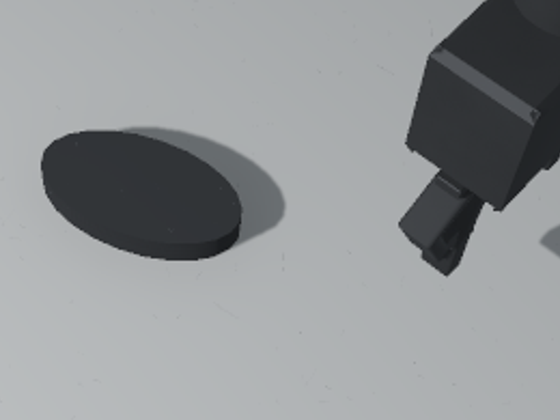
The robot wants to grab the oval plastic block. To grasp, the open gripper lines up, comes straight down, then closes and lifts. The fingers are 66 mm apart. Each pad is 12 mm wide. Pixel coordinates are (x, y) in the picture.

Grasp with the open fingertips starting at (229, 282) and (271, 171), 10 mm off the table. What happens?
A finger catches its edge, and pushes it aside.
